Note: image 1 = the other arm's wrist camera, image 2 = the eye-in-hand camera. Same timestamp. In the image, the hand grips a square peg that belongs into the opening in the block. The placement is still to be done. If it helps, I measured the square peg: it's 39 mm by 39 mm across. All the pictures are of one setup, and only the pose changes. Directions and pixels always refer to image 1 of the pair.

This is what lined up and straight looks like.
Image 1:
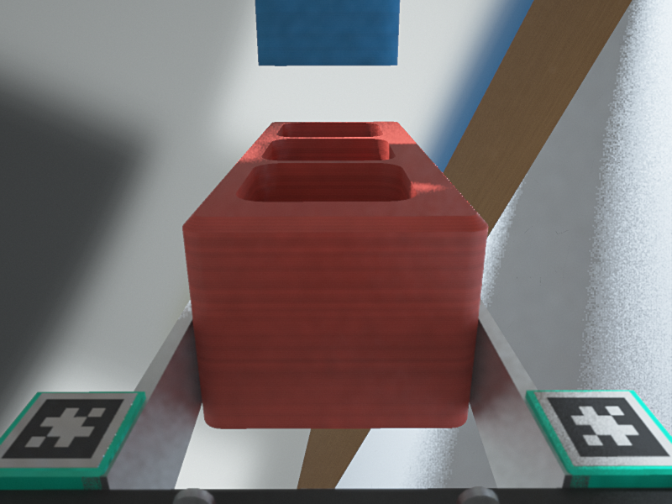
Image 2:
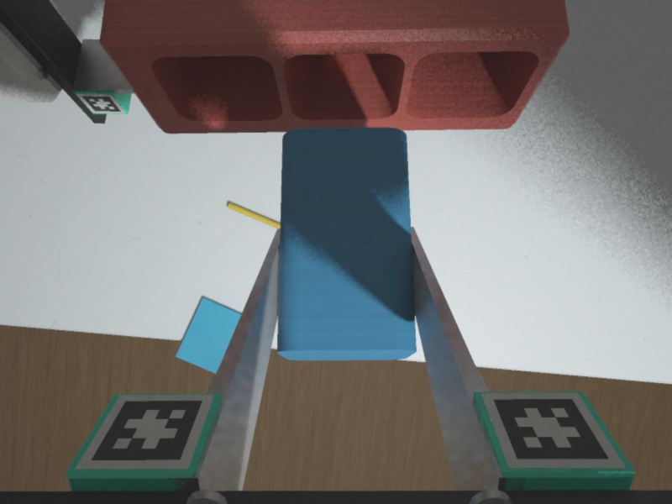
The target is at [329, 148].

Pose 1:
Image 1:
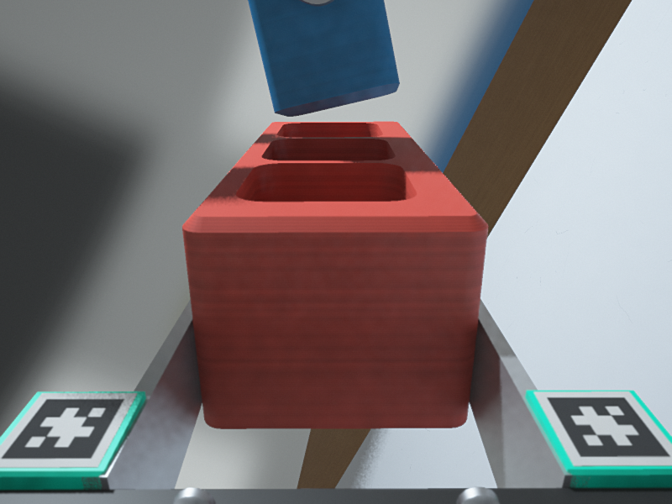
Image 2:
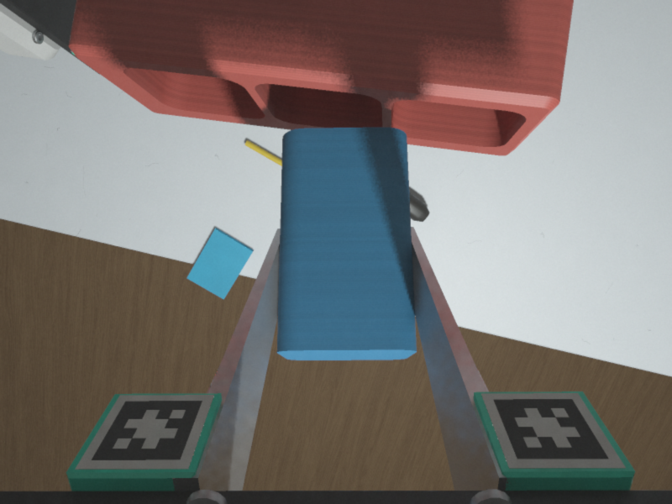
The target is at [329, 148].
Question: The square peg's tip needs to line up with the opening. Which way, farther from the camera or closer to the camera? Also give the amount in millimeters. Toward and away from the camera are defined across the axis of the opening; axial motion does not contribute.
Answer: 9.2 mm closer

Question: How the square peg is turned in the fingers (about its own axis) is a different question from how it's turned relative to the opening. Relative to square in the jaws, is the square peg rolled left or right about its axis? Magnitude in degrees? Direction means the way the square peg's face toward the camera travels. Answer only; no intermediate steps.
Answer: 0°

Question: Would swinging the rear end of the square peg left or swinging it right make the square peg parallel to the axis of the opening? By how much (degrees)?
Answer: 12° right

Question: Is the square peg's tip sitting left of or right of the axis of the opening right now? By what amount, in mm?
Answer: 3.4 mm right
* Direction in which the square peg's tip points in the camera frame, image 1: [0.22, 0.96, 0.19]

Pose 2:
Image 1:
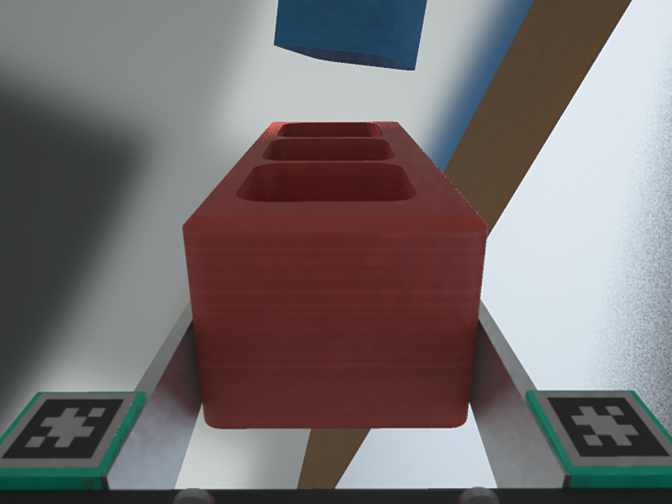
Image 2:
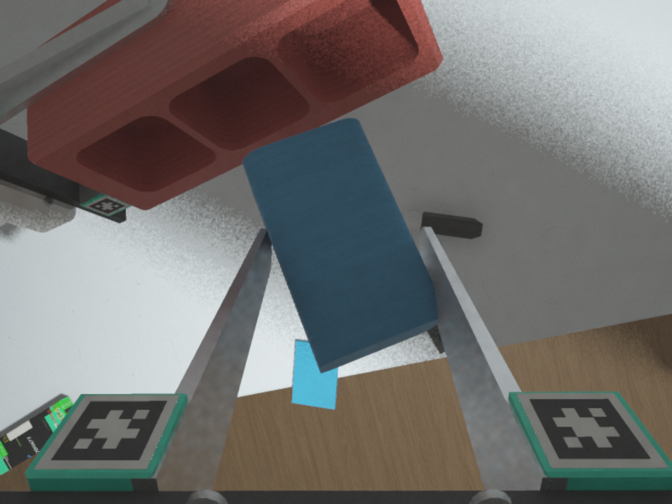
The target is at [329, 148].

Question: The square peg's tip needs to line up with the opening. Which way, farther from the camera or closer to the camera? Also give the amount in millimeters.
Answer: 15.4 mm closer

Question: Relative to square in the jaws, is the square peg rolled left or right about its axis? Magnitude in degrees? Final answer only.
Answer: 3° left

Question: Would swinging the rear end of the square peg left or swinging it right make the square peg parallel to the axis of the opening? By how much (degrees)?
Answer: 8° left

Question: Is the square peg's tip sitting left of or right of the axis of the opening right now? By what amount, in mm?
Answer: 5.9 mm right
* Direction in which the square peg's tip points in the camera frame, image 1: [-0.14, 0.95, 0.27]

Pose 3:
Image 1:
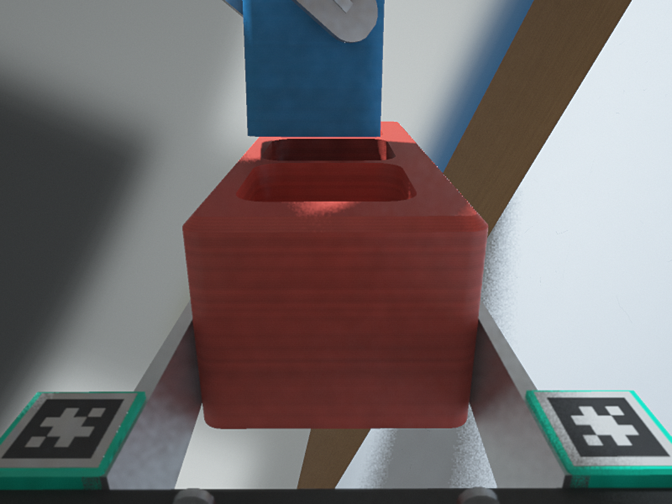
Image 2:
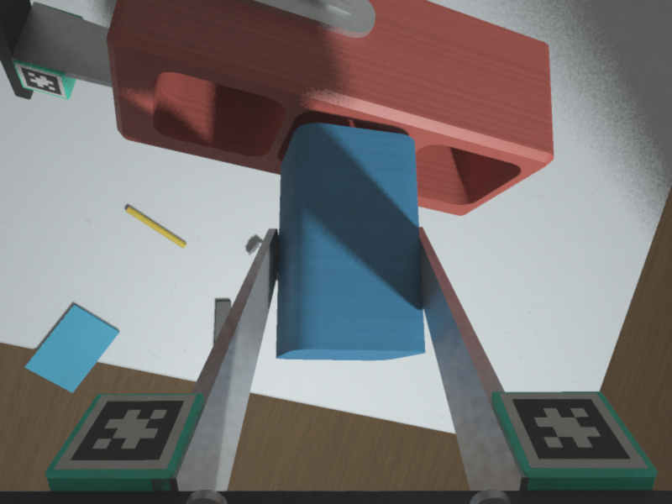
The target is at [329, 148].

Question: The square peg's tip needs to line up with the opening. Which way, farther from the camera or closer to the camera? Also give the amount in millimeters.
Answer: 0.0 mm

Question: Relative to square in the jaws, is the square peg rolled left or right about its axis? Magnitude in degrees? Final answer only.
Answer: 17° left

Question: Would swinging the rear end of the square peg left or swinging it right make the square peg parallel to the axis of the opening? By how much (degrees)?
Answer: 1° left

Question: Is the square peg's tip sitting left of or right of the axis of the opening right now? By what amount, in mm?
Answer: 4.8 mm left
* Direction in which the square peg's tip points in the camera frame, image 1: [-0.01, 0.96, 0.27]
